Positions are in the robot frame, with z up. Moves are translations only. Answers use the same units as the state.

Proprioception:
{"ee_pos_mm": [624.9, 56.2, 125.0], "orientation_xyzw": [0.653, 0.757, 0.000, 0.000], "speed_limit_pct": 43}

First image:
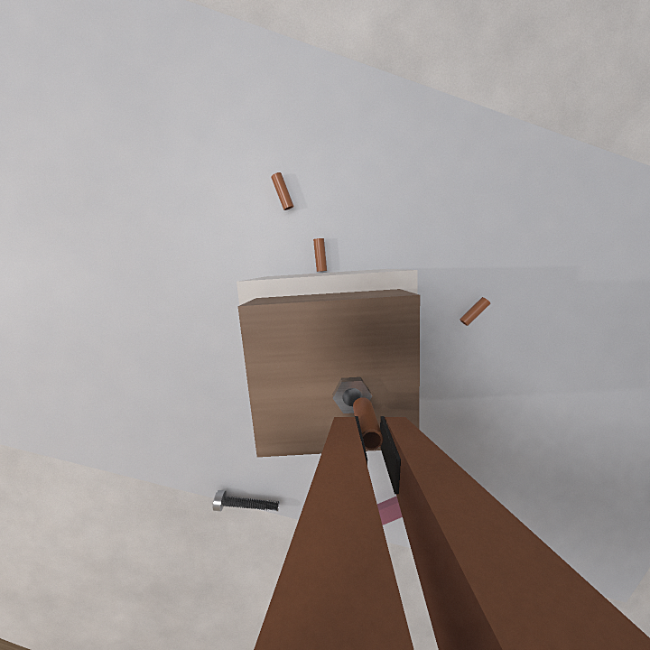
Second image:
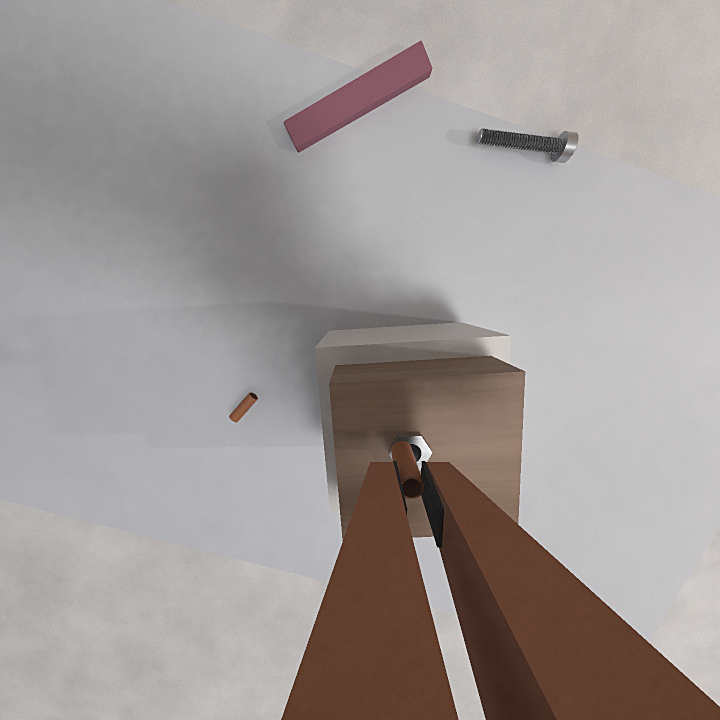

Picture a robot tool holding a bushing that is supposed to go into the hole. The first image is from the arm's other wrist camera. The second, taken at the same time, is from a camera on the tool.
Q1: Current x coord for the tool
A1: 624.9 mm
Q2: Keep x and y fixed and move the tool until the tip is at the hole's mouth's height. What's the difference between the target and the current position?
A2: [0.0, 0.0, -2.5]
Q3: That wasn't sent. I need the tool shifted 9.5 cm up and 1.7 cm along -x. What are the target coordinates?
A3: [607.9, 56.2, 220.0]
